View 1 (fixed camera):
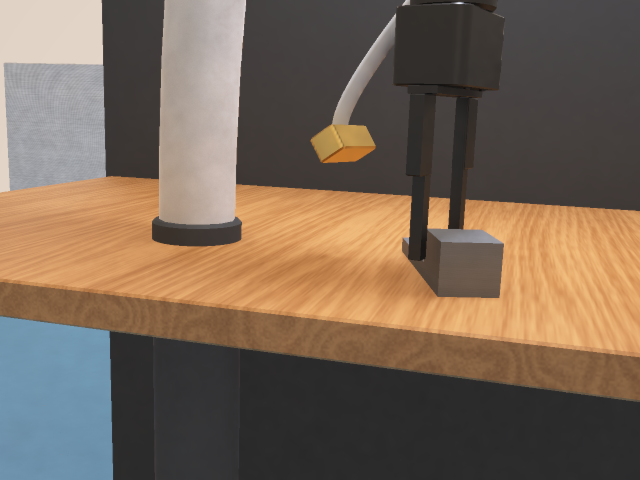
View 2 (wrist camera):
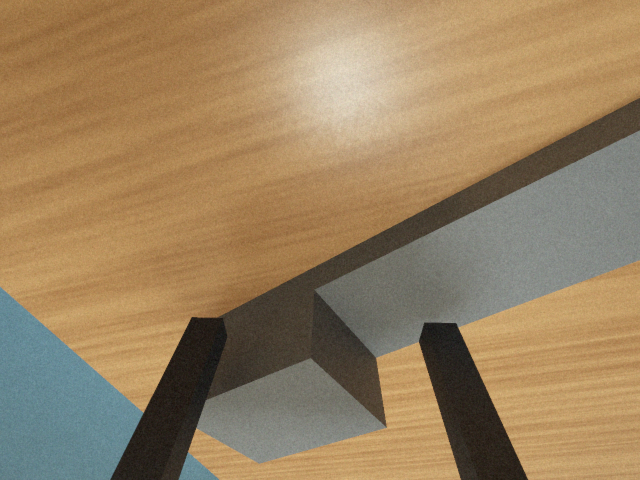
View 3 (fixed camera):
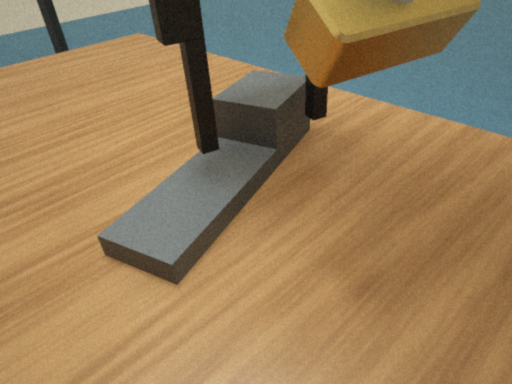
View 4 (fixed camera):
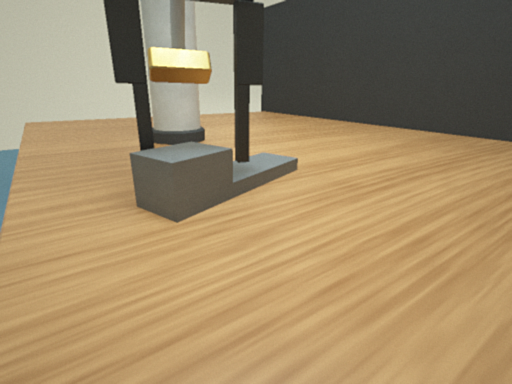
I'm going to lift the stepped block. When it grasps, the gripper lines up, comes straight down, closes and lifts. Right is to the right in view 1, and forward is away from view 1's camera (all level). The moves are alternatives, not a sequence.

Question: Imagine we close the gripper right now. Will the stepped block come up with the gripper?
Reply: No.

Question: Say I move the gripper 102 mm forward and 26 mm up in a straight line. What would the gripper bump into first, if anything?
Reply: Nothing

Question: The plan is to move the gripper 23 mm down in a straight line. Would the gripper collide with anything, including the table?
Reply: Yes

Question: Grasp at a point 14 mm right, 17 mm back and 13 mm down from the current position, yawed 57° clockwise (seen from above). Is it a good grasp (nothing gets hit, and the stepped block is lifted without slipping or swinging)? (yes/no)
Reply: yes

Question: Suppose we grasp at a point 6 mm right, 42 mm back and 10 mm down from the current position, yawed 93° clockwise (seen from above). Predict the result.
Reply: It slips out as the fingers close.

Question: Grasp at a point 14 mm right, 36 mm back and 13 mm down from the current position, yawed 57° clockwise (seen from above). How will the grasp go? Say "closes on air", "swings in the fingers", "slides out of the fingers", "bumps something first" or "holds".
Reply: holds

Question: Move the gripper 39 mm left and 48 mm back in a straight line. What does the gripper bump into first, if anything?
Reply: The stepped block

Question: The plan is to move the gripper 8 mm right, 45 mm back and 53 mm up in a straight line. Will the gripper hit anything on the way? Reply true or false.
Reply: false

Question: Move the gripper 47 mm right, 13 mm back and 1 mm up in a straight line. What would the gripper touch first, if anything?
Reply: The stepped block
